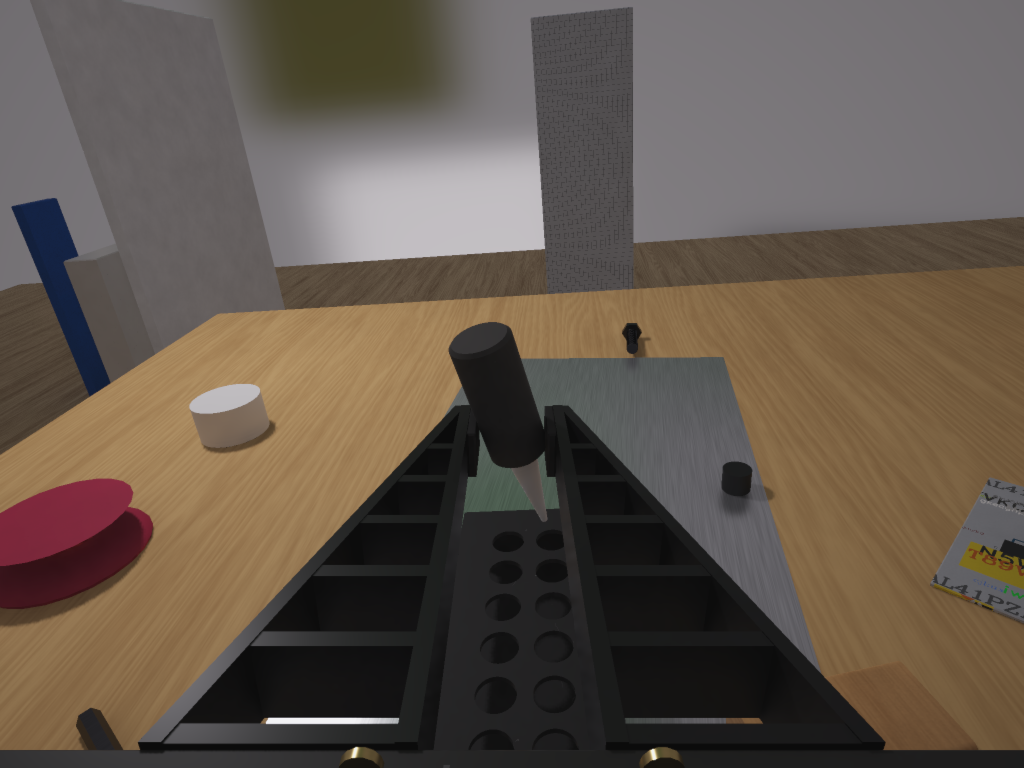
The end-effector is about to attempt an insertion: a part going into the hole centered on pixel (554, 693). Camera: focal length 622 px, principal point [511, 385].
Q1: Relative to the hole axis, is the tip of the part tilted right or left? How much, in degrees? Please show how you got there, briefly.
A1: Tip at [544, 519]
50 mm back along its center line: [497, 389]
If it were straight, that would be at [532, 370]
The difference has a component of 36.2 px left
At about 3.72 px/mm, that's 36.2 / 3.72 = 9.7 mm
Its rear end leans asin(9.7 / 50) = 11° that way, so its tip points right
So: right, 11°
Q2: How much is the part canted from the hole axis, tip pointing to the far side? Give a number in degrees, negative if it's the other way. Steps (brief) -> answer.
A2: If it were straight, the part would be seen about 53° from end-on
It's seen about 46° from end-on
Its rear end leans 53 - 46 = 7° to the near side, so its tip points to the far side
So: 7
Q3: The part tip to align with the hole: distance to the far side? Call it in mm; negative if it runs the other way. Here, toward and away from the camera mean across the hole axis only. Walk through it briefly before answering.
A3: Tip at [544, 519], hole at [554, 693]
Gap along the axis ≈ 65.4 mm
Pushed straight in, it lands at [556, 670]
Its miss has a component of 23.2 px to the far side
Scale that way ≈ 2.49 px/mm
Offset = 23.2 / 2.49 = 9.3 mm
So: -9.3
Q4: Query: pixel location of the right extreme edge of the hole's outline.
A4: [575, 692]
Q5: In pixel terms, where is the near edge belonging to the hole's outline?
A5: [555, 713]
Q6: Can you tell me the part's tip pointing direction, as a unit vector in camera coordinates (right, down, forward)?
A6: [0.28, 0.80, 0.53]
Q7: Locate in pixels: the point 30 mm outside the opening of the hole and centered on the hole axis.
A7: [549, 628]
